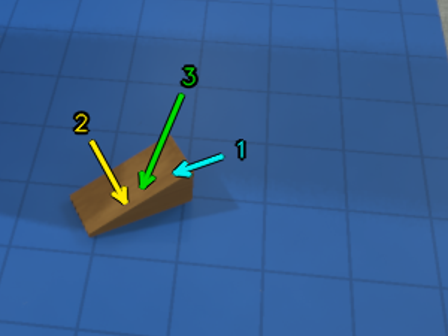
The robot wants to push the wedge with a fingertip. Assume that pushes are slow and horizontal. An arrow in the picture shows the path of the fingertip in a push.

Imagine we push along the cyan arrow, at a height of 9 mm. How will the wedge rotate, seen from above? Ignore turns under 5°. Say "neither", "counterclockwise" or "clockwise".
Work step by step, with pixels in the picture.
The push goes from (221, 156) to (175, 172).
In the picture, it goes mostly left.
The center of mass is at (143, 185).
The push's line passes through the center of mass.
Pushing left, through the center of mass, slides it with almost no turn.
Answer: neither
